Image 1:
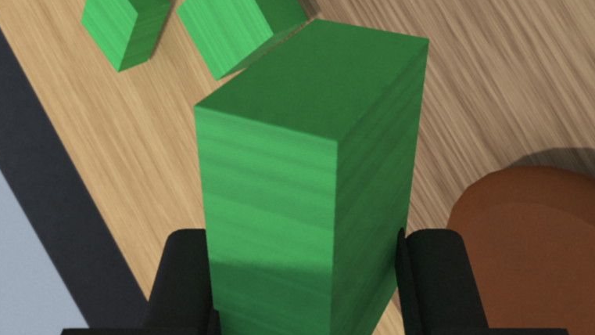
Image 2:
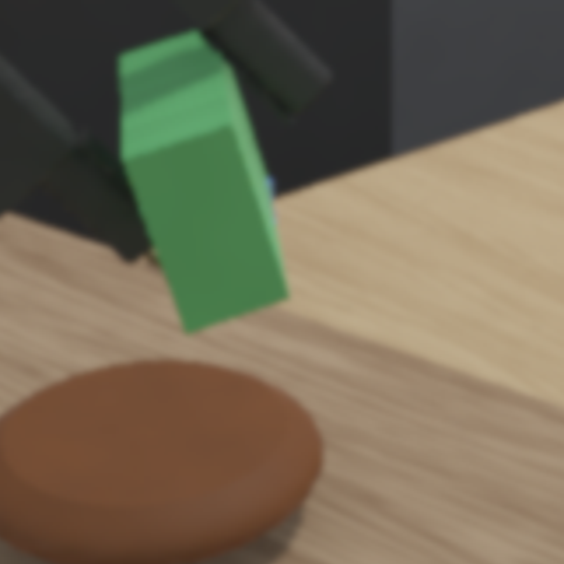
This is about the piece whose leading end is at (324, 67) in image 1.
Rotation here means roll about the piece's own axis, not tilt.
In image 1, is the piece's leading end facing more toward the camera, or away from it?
toward
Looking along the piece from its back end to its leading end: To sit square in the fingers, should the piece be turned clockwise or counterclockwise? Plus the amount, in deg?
clockwise, 25°
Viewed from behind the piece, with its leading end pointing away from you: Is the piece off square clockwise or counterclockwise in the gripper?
counterclockwise
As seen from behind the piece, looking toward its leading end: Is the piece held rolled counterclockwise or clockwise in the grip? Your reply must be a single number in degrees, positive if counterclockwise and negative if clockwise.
+25
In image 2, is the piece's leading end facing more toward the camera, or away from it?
toward
